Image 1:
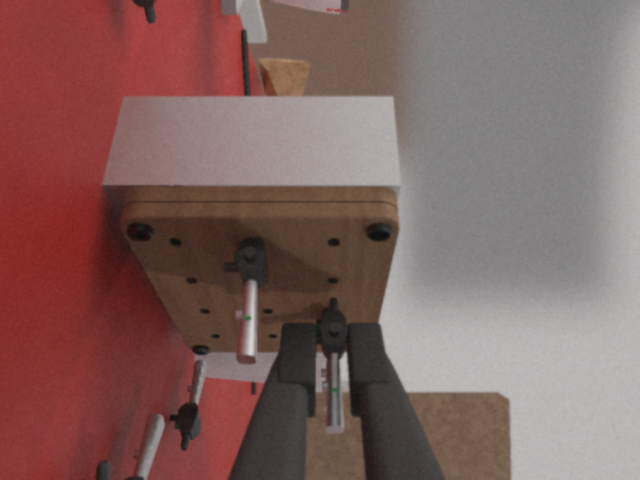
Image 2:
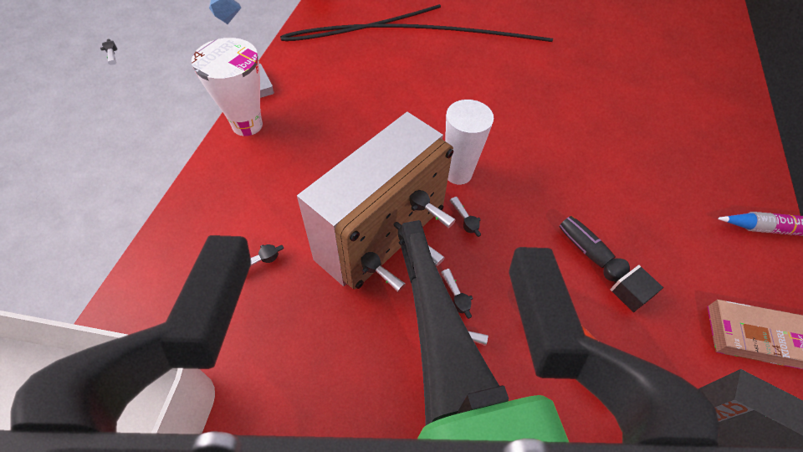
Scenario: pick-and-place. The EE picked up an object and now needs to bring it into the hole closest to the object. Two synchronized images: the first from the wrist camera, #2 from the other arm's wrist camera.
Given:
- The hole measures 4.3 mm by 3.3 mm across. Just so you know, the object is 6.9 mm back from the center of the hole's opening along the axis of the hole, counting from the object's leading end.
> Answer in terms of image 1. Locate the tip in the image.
(333, 299)
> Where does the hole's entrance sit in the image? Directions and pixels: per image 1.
(332, 280)
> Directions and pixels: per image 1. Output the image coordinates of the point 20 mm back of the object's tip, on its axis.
(334, 362)
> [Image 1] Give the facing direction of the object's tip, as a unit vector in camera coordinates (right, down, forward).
[0.00, -0.83, 0.55]
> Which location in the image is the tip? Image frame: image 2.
(394, 223)
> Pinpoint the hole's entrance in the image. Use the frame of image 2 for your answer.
(388, 216)
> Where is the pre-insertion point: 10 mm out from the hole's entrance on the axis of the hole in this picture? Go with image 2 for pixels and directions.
(399, 225)
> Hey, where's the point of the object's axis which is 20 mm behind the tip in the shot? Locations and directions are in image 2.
(418, 242)
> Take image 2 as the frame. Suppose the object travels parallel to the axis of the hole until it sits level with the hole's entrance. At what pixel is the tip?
(386, 217)
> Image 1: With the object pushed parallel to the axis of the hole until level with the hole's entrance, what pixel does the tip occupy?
(333, 278)
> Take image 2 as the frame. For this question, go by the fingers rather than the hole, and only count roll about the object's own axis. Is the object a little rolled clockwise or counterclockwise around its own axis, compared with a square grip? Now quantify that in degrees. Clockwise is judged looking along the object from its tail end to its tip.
Hard to tell from this view: somewhere between 24° clockwise and 8° counterclockwise. A closer look or another angle would help.
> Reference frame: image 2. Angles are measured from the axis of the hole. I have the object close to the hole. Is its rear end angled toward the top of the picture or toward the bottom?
Bottom
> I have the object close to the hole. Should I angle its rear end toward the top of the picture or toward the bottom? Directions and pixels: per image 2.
Top
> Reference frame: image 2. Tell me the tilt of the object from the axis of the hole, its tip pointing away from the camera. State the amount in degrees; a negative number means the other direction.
+1
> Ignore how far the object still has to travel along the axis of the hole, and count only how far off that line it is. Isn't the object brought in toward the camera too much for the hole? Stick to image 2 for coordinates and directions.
Yes
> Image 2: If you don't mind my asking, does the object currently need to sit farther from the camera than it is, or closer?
farther
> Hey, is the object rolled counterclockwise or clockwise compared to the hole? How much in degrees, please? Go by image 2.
Hard to tell from this view: somewhere between 26° clockwise and 6° counterclockwise. A closer look or another angle would help.
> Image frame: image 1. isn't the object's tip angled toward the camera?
no
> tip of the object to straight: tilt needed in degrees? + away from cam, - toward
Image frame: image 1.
-2°
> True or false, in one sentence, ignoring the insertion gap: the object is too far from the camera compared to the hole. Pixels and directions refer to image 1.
False, it is not too far from the camera.
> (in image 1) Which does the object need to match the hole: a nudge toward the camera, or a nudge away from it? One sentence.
It needs a nudge away from the camera.
